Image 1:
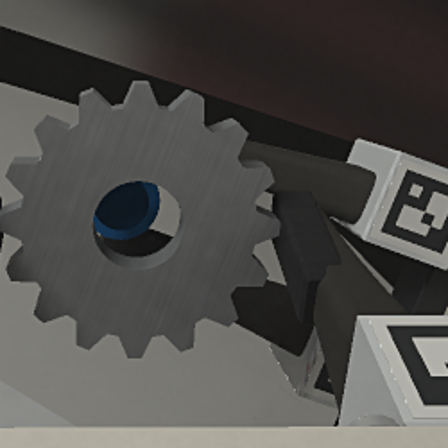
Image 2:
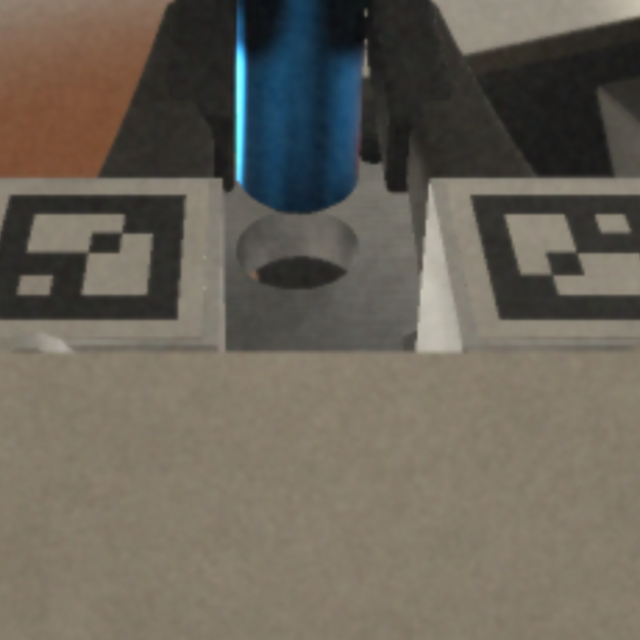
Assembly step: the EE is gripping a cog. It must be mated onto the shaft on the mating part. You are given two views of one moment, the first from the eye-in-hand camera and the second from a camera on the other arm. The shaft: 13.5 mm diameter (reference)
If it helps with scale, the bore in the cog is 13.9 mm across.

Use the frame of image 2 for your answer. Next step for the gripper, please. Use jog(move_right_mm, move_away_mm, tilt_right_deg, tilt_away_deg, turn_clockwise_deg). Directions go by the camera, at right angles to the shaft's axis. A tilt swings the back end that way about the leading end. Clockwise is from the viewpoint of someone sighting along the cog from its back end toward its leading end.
jog(-0.2, 2.6, -3, 1, 0)

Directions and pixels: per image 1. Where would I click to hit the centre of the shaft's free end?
(120, 202)

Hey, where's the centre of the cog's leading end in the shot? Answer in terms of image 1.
(136, 215)

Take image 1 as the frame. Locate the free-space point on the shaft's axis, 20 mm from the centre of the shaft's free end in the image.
(123, 226)

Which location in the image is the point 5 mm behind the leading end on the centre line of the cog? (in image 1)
(137, 222)

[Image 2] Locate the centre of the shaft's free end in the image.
(297, 187)

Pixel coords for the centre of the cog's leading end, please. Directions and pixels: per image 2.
(297, 247)

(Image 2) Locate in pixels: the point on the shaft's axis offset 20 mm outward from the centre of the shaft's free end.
(294, 321)

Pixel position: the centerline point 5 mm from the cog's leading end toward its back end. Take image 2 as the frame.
(299, 282)

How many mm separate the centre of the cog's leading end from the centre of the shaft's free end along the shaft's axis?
6 mm

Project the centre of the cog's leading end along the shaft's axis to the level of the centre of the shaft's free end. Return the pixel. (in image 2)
(298, 202)

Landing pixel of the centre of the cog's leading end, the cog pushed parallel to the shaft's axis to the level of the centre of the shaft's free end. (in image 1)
(135, 208)

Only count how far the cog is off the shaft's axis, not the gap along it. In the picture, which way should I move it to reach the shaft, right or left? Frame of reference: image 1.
left

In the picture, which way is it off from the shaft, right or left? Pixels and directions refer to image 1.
right

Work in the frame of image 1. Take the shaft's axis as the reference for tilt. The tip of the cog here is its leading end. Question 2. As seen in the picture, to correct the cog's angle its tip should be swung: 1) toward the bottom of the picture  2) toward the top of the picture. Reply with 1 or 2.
1

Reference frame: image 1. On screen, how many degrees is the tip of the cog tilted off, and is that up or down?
2.8°, up
